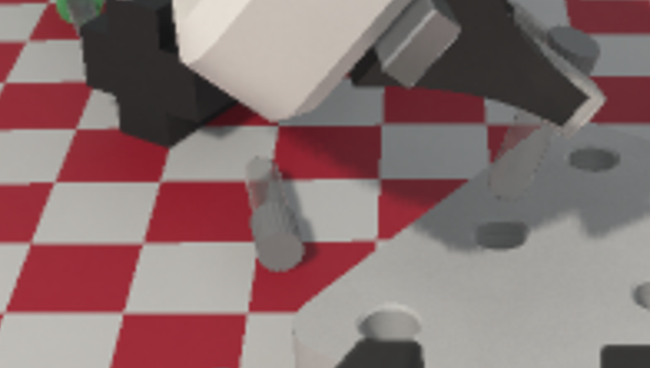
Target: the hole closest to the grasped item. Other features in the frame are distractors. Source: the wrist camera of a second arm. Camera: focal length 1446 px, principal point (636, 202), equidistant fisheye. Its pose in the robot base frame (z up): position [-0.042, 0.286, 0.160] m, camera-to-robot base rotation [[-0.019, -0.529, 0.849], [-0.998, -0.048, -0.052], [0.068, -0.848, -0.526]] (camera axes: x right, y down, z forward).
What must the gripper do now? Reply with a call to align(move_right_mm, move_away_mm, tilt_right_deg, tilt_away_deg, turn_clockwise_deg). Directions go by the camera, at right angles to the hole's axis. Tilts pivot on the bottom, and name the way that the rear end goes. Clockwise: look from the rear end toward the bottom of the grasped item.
align(0.0, 0.1, -20, 3, 0)
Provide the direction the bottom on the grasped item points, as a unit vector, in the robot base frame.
[0.03, 0.35, -0.94]
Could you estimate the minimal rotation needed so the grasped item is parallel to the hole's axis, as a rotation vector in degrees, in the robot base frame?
[-20, 2, 0]
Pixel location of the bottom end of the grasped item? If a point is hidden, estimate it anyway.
(500, 196)
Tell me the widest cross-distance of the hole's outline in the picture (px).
54 px
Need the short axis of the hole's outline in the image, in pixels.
29 px
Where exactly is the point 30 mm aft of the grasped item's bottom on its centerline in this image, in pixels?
(559, 74)
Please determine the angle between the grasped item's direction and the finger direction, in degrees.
67°
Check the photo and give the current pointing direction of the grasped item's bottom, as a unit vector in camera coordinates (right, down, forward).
[-0.41, 0.76, 0.50]
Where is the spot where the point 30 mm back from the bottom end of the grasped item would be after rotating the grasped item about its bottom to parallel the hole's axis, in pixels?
(504, 60)
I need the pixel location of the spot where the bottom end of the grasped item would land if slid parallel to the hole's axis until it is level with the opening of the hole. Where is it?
(500, 233)
